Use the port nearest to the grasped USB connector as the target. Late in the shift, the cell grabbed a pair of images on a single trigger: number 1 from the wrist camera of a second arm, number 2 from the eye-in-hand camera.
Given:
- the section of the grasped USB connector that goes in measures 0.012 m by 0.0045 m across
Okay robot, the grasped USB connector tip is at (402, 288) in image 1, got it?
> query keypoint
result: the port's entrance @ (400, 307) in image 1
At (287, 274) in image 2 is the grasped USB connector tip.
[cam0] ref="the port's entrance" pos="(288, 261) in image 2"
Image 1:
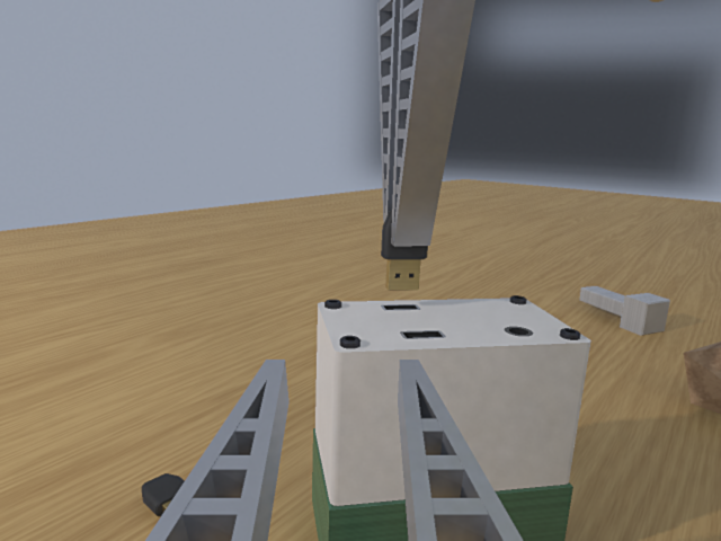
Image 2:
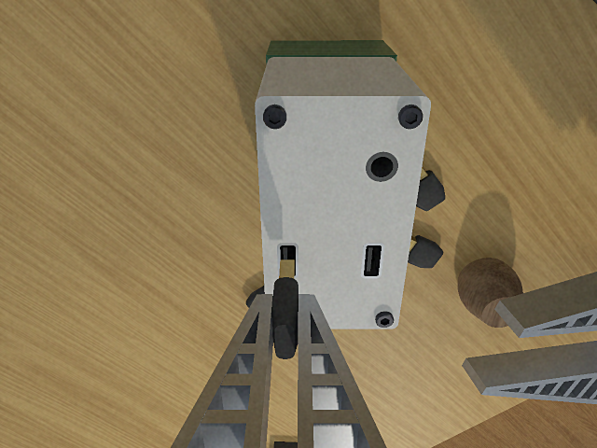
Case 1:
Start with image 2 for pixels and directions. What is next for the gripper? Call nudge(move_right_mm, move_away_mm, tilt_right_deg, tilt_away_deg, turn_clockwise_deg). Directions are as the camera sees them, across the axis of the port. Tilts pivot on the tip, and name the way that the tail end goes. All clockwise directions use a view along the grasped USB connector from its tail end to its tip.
nudge(0.0, 0.1, 0, 0, 0)
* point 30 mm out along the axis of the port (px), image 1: (405, 229)
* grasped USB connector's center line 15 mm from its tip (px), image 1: (404, 249)
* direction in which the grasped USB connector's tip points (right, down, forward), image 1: [-0.04, 0.97, 0.25]
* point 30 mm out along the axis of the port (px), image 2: (285, 324)
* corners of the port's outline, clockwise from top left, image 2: (279, 245), (295, 245), (295, 276), (280, 276)
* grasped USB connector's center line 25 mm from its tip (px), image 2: (285, 330)
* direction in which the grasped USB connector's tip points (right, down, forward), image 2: [0.00, -0.51, 0.86]
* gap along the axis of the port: 7.5 mm
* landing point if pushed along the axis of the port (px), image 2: (288, 260)
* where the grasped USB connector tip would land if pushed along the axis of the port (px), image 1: (400, 307)
